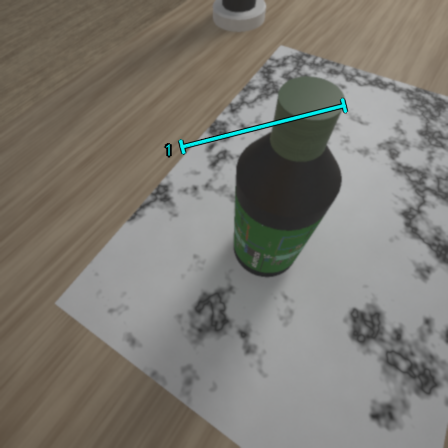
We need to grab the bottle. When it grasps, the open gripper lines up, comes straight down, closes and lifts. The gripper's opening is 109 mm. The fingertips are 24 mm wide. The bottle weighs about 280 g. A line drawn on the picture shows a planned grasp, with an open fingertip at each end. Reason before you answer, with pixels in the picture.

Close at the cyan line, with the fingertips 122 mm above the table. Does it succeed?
Open fingertips: (182, 146) and (344, 105)
Way in: clear.
The fingers overlap it by 6 mm from their tips.
They meet a corner or a slope.
That's too steep for friction to hold.
Answer: No.
